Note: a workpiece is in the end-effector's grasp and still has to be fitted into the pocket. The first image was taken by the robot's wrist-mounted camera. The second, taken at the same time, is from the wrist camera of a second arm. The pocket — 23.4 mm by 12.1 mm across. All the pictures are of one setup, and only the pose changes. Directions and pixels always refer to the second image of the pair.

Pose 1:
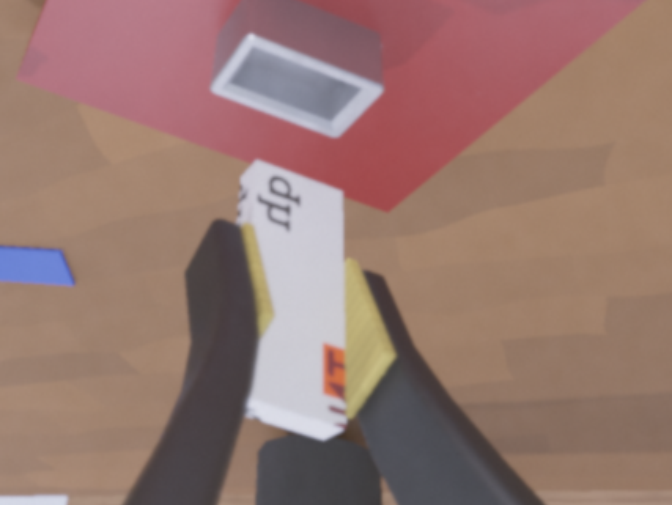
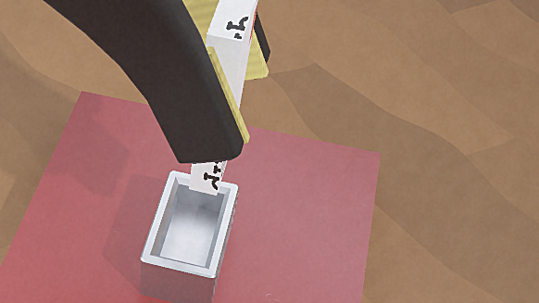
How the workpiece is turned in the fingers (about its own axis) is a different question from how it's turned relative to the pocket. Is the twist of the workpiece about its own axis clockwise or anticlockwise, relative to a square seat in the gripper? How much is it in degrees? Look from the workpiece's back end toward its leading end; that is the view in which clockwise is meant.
0 degrees
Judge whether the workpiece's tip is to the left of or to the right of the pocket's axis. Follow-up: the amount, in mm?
Right, 3 mm
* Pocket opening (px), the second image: [191, 220]
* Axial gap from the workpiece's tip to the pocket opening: 20 mm

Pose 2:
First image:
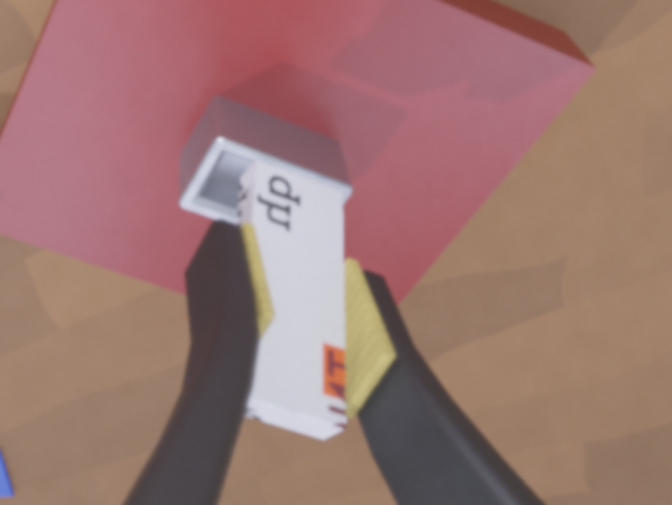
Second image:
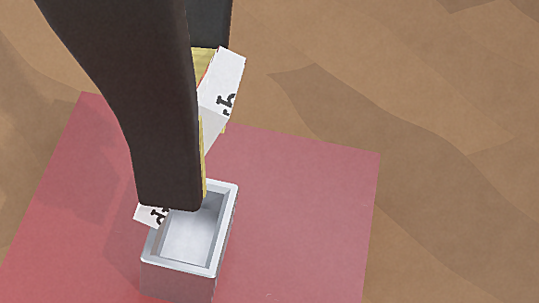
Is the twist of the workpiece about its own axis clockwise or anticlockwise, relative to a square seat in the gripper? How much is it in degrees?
0 degrees
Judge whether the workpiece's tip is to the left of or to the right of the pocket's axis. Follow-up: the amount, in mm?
Left, 10 mm
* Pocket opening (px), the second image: [191, 220]
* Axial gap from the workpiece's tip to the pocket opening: 6 mm
